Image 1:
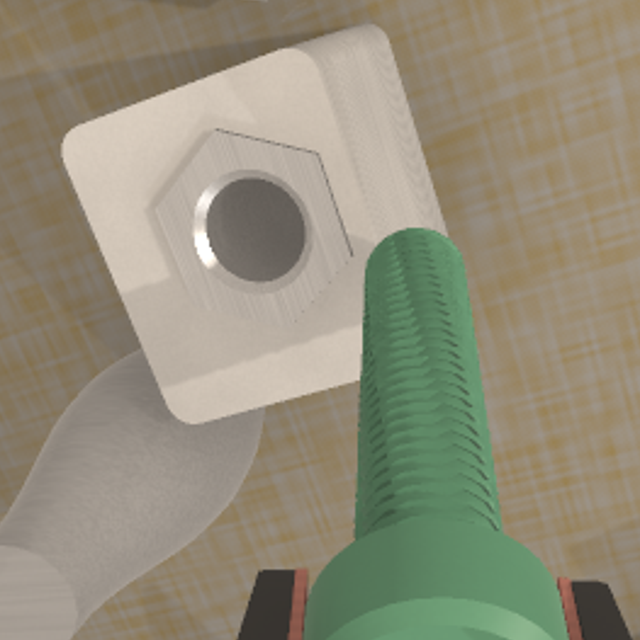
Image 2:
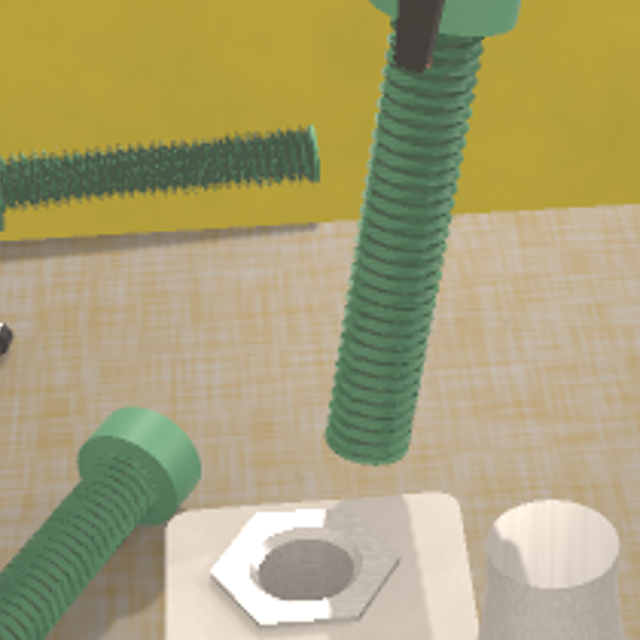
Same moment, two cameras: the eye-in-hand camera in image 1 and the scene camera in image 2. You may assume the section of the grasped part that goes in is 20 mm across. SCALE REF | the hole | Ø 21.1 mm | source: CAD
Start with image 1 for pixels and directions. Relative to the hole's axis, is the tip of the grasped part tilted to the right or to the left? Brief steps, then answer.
Tip at (414, 274)
50 mm back along its center line: (421, 400)
If it were straight, that would be at (367, 353)
The difference has a component of 53.7 px to the right
At about 6.28 px/mm, that's 53.7 / 6.28 = 8.6 mm
Its tail end leans asin(8.6 / 50) = 10° that way, so its tip points to the left
Answer: Left
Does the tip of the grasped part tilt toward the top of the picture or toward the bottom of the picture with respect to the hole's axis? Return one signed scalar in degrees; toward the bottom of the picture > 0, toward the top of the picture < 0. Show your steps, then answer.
Tip at (414, 274)
50 mm back along its center line: (421, 400)
If it were straight, that would be at (367, 353)
The difference has a component of 45.7 px toward the bottom of the picture
At about 6.04 px/mm, that's 45.7 / 6.04 = 7.6 mm
Its tail end leans asin(7.6 / 50) = 9° that way, so its tip points toward the top of the picture
Answer: -9
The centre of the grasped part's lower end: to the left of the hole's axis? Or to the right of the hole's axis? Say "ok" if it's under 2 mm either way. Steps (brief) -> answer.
Tip at (414, 274), hole at (252, 233)
Gap along the axis ≈ 7.6 mm
Pushed straight in, it lands at (420, 265)
Its miss has a component of 167.8 px to the right
Scale that way ≈ 4.87 px/mm
Offset = 167.8 / 4.87 = 34.5 mm
Answer: Right
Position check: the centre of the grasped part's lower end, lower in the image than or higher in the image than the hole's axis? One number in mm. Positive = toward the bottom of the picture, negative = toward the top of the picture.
+4.9
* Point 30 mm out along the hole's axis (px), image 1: (207, 269)
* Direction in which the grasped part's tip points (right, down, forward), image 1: [0.02, -0.59, 0.80]
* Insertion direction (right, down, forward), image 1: [0.19, -0.46, 0.87]
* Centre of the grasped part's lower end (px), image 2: (366, 444)
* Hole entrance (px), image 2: (305, 563)
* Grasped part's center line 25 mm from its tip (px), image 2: (382, 349)
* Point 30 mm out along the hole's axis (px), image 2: (295, 458)
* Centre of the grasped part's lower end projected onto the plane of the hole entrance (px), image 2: (367, 469)
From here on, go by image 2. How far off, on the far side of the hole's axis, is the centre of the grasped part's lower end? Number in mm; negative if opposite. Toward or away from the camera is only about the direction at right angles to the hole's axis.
+31.1
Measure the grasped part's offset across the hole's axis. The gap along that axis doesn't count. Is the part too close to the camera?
No.
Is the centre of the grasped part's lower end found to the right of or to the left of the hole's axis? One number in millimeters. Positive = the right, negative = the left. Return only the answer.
+15.5
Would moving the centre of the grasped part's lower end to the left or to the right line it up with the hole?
Left
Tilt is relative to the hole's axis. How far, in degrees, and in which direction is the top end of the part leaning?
11° to the right
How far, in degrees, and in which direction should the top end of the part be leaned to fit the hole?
11° to the left
